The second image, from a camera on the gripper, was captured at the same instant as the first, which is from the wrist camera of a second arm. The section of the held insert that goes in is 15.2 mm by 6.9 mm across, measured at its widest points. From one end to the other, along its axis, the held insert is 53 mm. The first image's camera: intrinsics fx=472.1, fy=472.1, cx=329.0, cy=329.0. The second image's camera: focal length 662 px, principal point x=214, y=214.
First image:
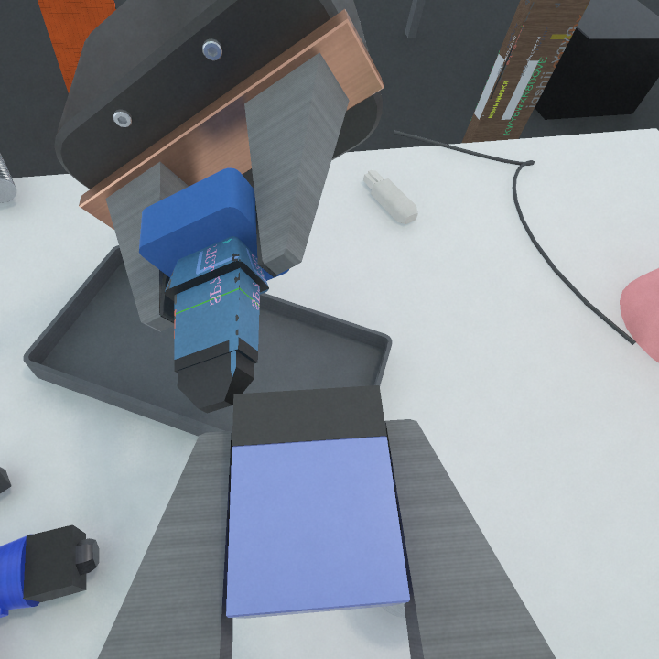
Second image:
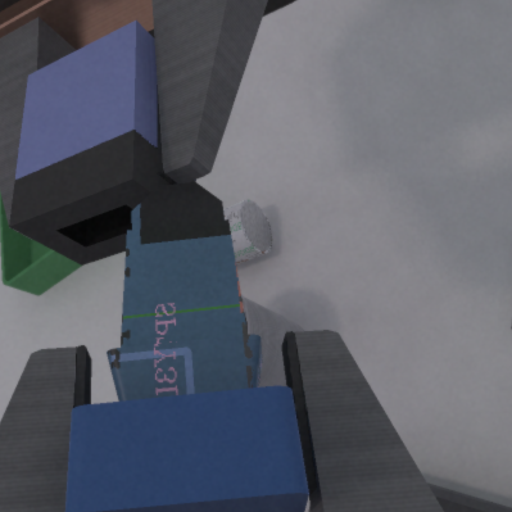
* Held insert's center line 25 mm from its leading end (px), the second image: x=185, y=322

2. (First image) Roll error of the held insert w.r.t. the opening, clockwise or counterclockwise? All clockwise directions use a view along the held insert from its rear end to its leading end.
Clockwise
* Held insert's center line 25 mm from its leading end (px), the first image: x=217, y=309
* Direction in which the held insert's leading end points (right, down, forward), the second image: [-0.08, -0.86, 0.51]
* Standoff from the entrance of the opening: 0.3 mm

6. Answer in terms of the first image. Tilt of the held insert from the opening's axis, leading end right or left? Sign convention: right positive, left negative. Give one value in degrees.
2.1

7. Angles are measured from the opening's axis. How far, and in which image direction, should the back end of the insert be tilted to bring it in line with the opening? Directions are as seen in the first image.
2.1° to the right
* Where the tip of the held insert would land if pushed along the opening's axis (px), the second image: x=177, y=187

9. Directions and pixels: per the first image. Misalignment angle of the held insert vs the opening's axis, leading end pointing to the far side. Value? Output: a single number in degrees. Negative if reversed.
-0.3

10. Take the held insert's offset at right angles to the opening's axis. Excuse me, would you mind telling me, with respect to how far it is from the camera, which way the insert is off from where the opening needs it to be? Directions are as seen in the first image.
Too near the camera
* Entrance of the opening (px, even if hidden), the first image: x=308, y=409
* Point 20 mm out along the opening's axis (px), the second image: x=100, y=325
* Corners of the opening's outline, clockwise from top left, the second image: x=55, y=230, x=126, y=204, x=154, y=223, x=85, y=247
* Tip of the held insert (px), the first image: x=215, y=407
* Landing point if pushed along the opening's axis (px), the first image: x=215, y=408
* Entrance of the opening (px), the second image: x=104, y=227
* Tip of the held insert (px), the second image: x=177, y=188

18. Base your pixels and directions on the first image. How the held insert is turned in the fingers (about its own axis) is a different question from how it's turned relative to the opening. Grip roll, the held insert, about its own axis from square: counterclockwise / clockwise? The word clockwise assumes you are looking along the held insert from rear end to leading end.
Counterclockwise
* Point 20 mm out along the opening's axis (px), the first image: x=304, y=332

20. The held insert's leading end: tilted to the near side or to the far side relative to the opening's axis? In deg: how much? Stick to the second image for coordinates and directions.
Far side, 1.2 deg

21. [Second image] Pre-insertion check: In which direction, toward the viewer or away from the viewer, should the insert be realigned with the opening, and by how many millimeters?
Away from the viewer, 14.8 mm

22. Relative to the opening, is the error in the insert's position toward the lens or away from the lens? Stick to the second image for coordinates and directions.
Toward the lens
